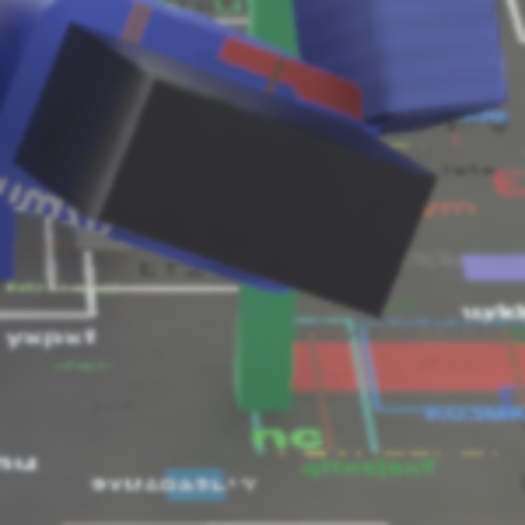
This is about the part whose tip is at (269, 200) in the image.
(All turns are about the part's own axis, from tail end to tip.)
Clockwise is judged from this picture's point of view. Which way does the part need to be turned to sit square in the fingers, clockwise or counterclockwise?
counterclockwise
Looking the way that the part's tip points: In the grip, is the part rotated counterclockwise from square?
yes
